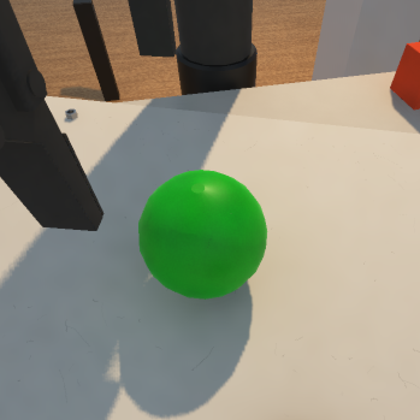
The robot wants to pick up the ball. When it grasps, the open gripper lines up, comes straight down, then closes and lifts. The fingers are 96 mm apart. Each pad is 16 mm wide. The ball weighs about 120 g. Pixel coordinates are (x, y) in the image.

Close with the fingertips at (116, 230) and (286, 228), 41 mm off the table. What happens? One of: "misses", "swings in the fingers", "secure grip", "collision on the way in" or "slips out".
secure grip
